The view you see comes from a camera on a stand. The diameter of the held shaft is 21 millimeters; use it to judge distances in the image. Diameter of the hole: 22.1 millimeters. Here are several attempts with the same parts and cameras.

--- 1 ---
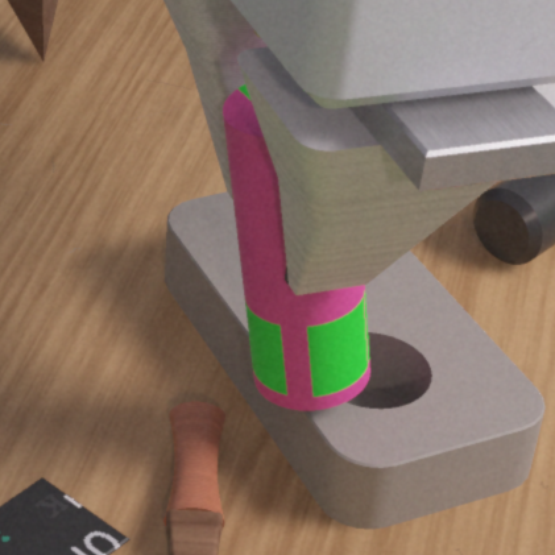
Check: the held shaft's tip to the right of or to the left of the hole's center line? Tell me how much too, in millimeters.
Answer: left, 10.7 mm
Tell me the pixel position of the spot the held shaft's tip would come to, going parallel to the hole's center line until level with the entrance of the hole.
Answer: [310, 384]
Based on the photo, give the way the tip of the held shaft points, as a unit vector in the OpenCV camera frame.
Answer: [0.14, 0.79, 0.59]

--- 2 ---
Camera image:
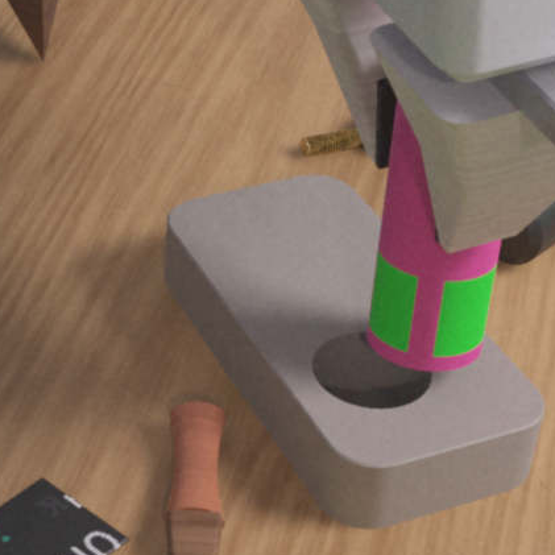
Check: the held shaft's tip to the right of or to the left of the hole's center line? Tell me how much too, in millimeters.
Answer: right, 8.5 mm
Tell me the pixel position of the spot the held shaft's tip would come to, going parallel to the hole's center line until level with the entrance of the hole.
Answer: [420, 361]
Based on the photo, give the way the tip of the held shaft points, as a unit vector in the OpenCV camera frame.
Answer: [-0.03, 0.85, 0.53]

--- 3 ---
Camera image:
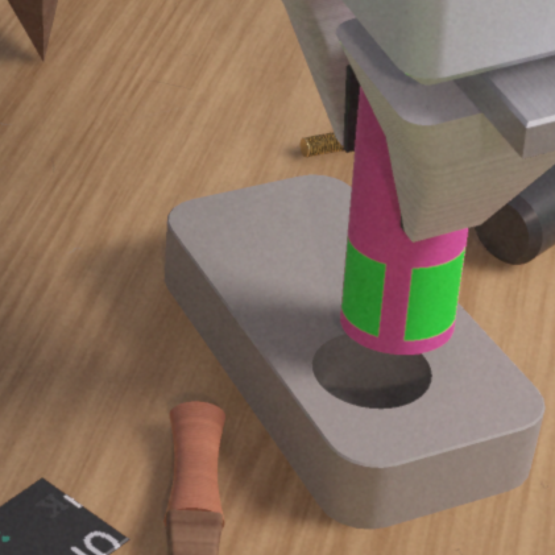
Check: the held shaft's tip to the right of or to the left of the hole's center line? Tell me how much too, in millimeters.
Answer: right, 3.2 mm
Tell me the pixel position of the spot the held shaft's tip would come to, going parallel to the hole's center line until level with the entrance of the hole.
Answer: [392, 347]
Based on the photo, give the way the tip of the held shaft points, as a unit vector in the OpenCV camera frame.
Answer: [0.01, 0.82, 0.57]
